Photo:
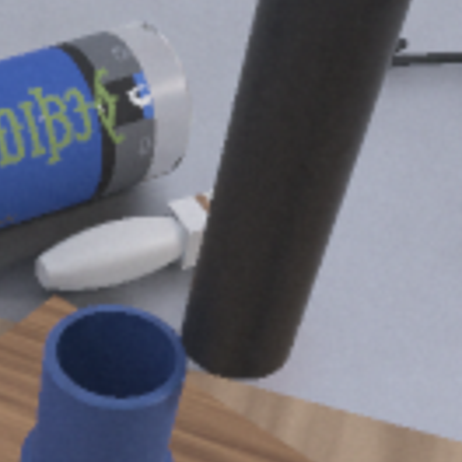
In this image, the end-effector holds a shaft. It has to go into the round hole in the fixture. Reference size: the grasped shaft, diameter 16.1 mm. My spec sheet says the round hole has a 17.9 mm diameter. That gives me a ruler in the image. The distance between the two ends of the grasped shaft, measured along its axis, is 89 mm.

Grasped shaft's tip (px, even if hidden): (234,343)
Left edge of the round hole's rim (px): (57,341)
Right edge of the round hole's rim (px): (175,365)
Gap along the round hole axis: 3.0 mm
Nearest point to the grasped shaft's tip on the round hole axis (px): (118,339)
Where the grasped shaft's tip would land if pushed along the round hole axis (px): (230,357)
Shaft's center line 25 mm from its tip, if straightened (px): (273,206)
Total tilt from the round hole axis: 0°
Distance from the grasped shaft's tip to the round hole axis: 17.0 mm
